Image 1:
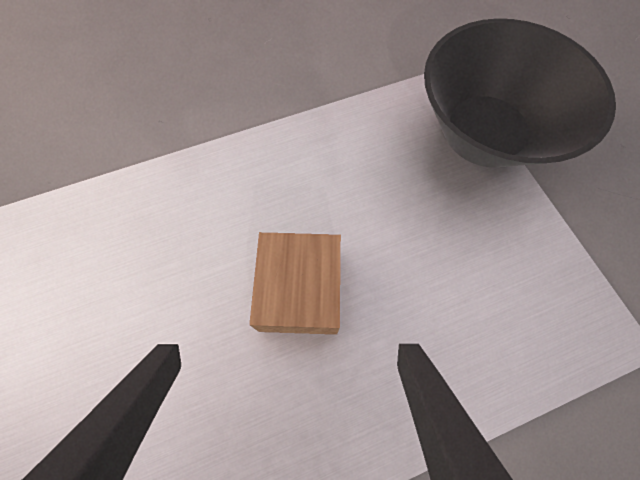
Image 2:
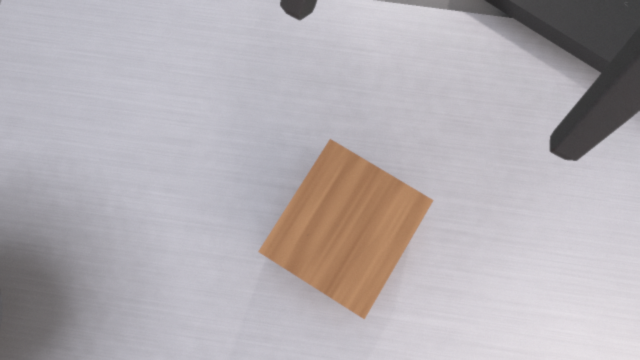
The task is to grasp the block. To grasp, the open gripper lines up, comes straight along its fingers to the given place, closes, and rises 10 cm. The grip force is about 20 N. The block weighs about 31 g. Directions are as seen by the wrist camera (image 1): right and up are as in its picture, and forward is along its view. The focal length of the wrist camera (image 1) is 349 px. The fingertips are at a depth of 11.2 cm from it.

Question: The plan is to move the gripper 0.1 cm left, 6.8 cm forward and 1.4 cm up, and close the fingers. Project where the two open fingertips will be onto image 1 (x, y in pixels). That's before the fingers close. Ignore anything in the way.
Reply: (230, 284) and (366, 283)

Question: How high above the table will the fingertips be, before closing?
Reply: 1.5 cm

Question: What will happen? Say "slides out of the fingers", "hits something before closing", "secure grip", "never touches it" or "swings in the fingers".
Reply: secure grip

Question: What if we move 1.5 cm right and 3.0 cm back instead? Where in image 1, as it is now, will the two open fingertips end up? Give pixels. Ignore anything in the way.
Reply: (191, 396) and (487, 395)

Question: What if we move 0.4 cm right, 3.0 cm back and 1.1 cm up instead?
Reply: (147, 349) and (445, 349)

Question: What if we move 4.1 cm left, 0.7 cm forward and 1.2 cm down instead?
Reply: (67, 384) and (272, 383)

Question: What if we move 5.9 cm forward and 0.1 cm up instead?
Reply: (228, 314) and (371, 314)

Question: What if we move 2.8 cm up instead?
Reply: (180, 268) and (397, 268)

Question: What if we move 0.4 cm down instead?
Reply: (180, 367) and (397, 366)
